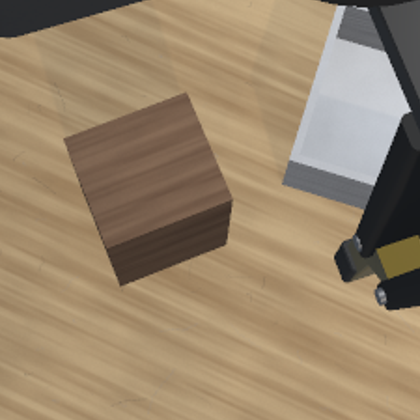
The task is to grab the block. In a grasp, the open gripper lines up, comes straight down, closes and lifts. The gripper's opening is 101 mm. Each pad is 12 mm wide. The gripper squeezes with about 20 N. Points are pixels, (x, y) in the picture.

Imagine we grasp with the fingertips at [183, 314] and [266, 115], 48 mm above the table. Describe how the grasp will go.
It slips out as the fingers close.
